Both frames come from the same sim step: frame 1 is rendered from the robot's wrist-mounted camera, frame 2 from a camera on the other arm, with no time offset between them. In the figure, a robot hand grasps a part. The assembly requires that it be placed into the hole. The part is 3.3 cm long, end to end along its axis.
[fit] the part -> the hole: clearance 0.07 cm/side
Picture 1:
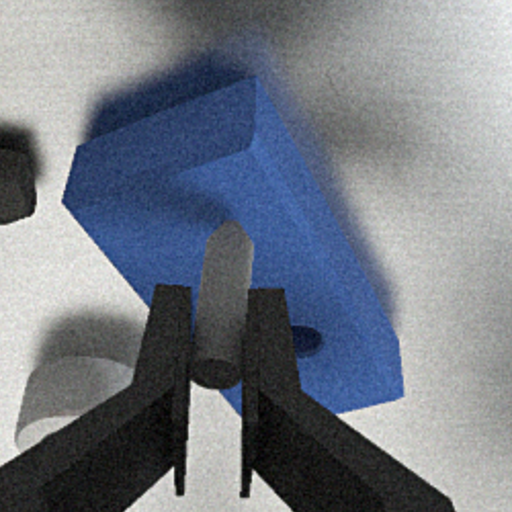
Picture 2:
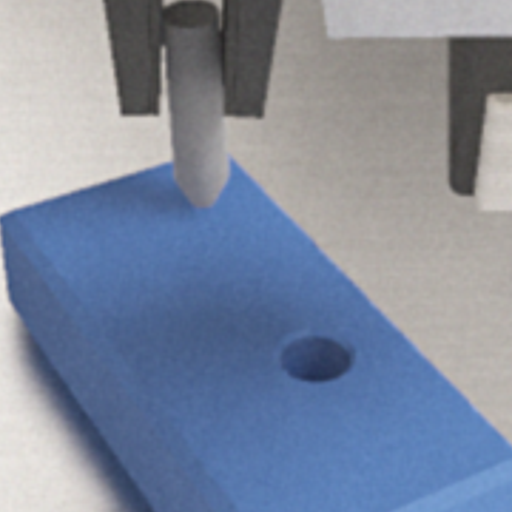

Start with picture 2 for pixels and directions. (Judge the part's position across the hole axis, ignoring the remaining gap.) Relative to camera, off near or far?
Far
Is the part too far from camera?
Yes
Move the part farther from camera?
No
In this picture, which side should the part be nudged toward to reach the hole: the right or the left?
It should be nudged toward the right.
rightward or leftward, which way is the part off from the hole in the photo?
leftward
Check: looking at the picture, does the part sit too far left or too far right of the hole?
Too far left
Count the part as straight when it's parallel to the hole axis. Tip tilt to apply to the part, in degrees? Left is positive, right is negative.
+2°
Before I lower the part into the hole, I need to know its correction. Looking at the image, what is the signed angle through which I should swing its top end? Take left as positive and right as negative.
-2°
